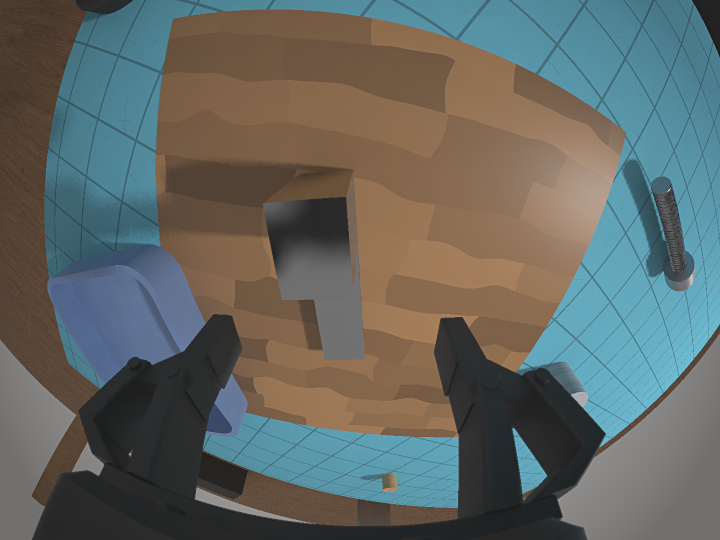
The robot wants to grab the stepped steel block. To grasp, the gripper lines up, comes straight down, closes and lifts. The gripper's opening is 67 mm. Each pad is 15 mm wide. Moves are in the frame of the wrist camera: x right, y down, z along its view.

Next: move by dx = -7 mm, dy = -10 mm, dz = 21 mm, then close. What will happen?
The fingers miss it, and close on air.
